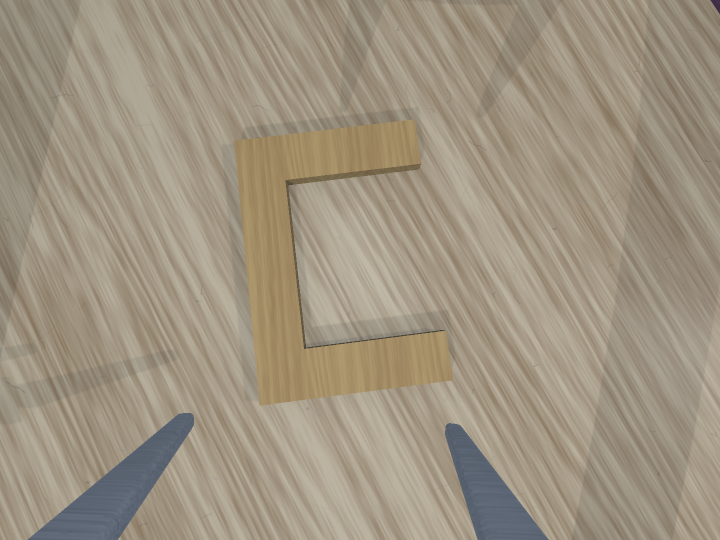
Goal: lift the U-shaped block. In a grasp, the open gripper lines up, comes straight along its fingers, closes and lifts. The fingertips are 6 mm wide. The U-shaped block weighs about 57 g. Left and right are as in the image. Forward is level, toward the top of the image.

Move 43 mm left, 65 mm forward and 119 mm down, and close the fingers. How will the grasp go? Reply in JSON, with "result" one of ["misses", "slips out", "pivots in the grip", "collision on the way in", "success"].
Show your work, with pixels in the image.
Open fingertips: [206, 258] and [329, 263]
Their height above the table: 4 mm
Way in: clear.
The fingers overlap it by 7 mm from their tips.
Width at the pads: 29 mm
Once gripped, the pads press on it about 10° from head-on.
Weight: about 57 g
Center of mass: [319, 260]
The pads can hold that.
Answer: {"result": "success"}
